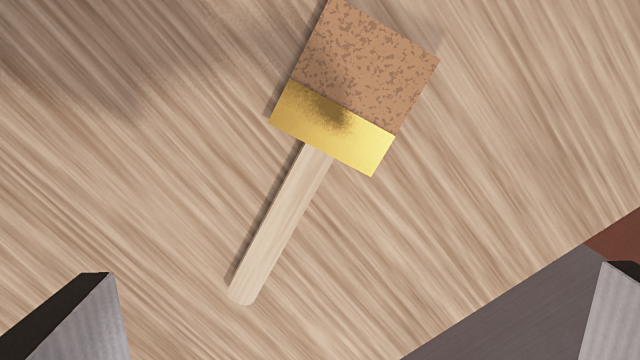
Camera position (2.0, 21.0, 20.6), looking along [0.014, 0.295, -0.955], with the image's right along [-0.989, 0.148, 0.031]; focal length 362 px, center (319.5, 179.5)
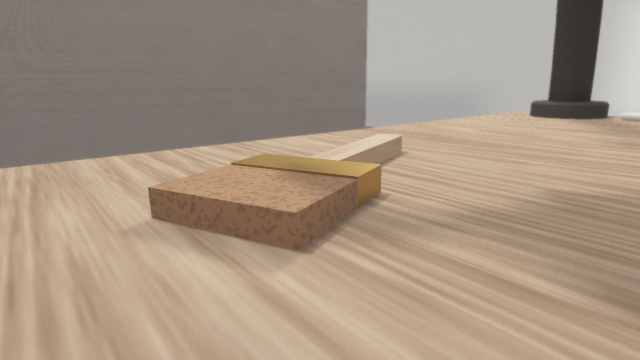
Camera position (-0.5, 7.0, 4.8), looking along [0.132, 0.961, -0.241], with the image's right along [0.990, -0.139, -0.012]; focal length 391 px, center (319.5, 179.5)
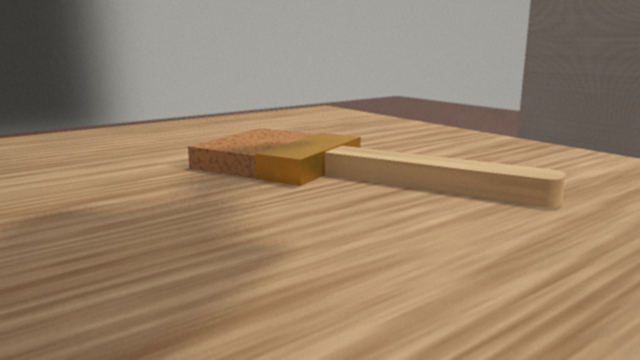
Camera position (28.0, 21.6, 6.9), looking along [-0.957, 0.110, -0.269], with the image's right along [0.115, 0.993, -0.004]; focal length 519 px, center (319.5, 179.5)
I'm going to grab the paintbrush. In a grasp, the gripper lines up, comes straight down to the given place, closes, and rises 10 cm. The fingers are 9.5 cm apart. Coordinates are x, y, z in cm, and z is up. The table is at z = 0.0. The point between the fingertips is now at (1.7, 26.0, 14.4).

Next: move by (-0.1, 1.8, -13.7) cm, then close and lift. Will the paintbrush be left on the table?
No.
